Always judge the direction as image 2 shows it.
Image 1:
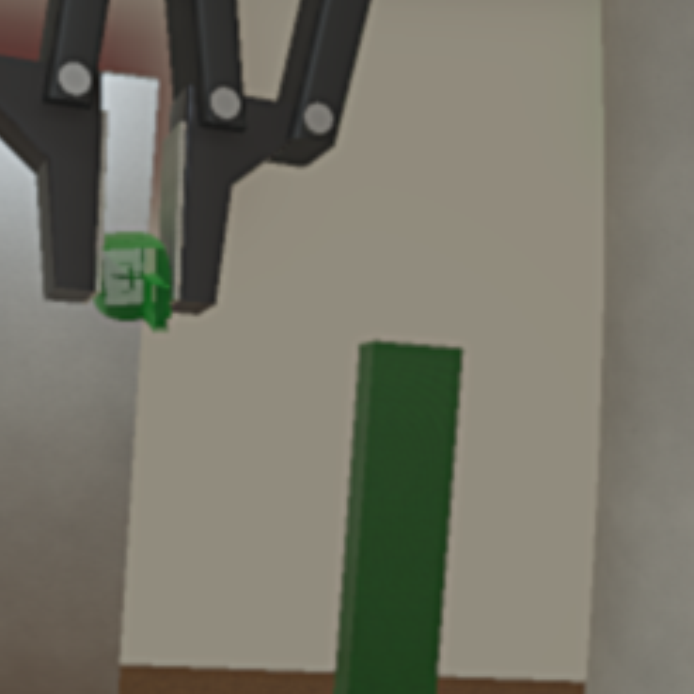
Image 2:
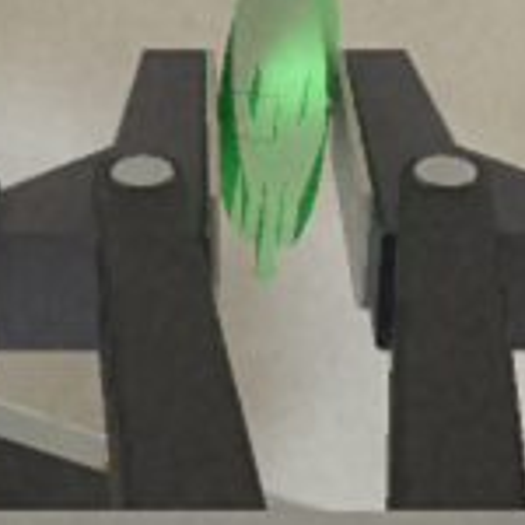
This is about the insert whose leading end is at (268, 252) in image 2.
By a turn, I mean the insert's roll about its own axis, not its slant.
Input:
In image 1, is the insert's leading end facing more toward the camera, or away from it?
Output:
Toward
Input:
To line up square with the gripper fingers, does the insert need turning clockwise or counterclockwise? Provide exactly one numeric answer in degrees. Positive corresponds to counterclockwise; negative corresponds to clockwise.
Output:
+10
